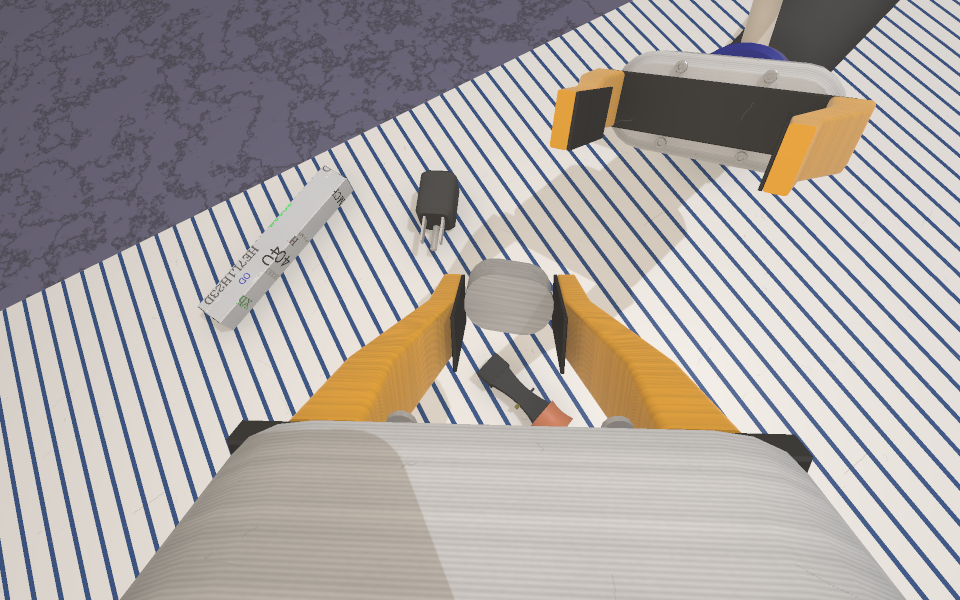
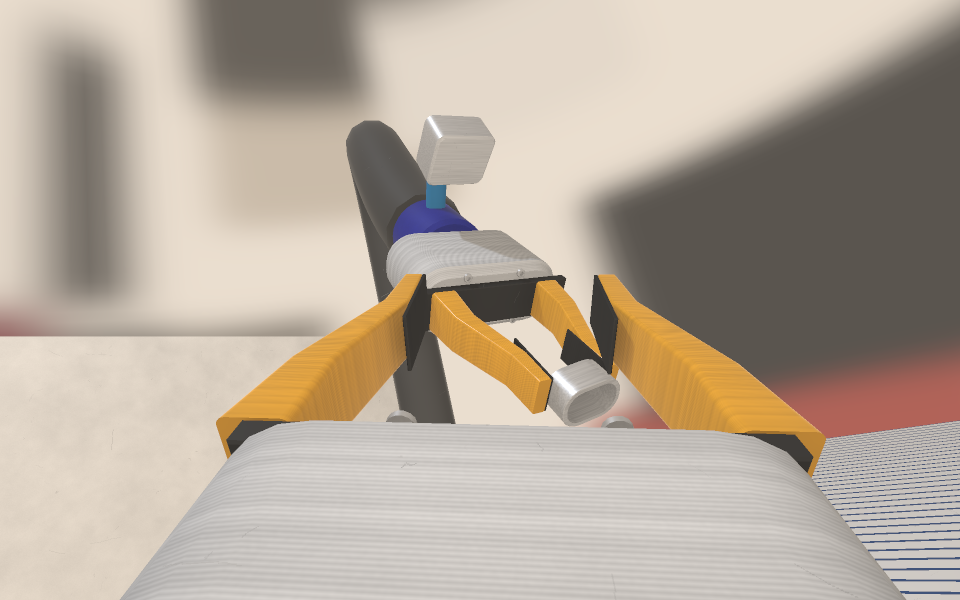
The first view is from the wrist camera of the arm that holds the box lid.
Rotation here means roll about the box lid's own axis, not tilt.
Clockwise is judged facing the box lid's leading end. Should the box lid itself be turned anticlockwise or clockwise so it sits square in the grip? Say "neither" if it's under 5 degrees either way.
clockwise
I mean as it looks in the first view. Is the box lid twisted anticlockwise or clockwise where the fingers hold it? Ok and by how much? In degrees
9.5 degrees clockwise
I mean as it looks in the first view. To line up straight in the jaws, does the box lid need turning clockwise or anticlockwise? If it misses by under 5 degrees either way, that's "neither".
anticlockwise
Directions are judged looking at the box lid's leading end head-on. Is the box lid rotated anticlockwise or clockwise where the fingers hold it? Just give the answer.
anticlockwise
